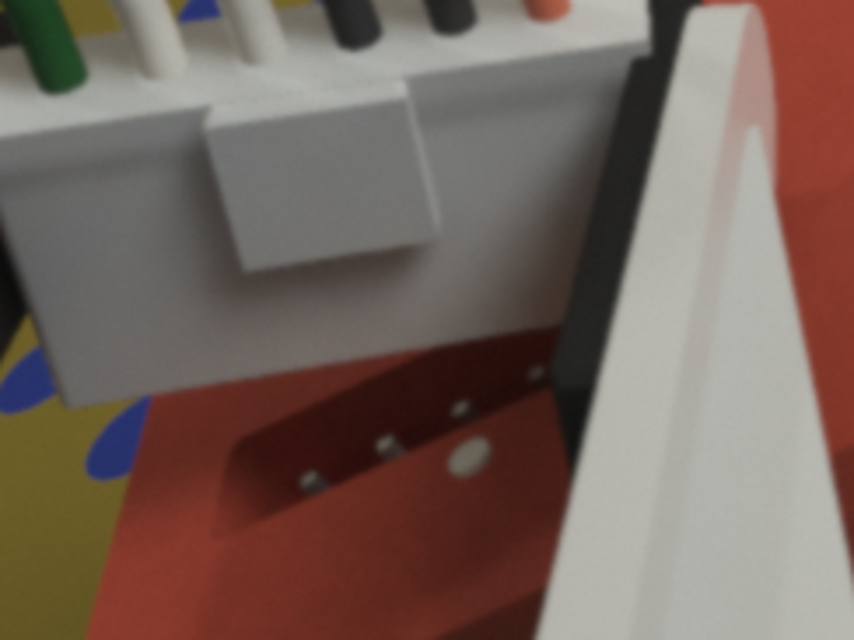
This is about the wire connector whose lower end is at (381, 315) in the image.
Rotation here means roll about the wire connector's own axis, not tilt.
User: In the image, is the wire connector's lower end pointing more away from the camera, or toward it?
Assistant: Away

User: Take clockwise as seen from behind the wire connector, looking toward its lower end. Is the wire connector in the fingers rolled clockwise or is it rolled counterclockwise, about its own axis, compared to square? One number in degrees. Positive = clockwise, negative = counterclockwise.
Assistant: -10
